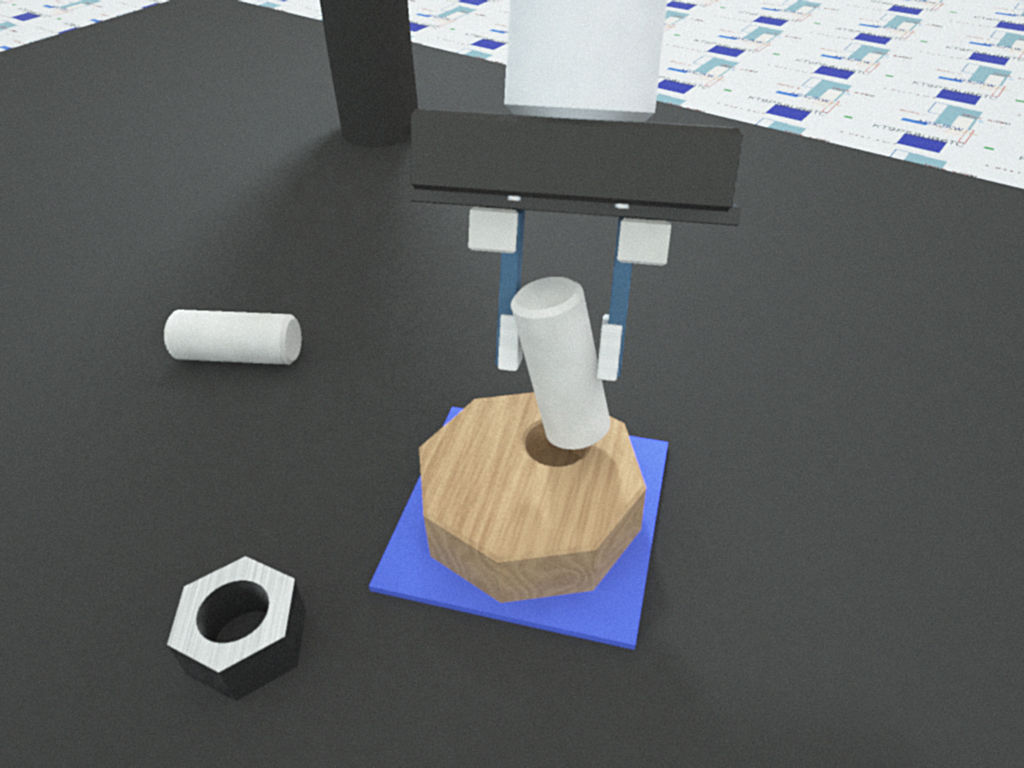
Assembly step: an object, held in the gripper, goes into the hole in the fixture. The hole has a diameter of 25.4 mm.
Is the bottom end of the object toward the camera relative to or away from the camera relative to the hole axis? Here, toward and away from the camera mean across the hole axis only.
toward
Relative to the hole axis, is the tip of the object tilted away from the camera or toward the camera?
toward
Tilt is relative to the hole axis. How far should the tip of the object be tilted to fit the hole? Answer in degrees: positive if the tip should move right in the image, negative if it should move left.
-12°
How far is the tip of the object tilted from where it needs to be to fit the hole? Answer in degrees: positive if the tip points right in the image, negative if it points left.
+12°
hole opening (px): (556, 440)
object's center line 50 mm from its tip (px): (552, 322)
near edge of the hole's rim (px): (555, 464)
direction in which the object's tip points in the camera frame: [0.23, 0.78, 0.58]
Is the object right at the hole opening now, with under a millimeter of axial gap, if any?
no
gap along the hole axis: 9 mm
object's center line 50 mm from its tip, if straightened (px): (582, 327)
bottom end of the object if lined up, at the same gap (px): (556, 425)
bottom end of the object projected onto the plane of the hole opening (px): (578, 446)
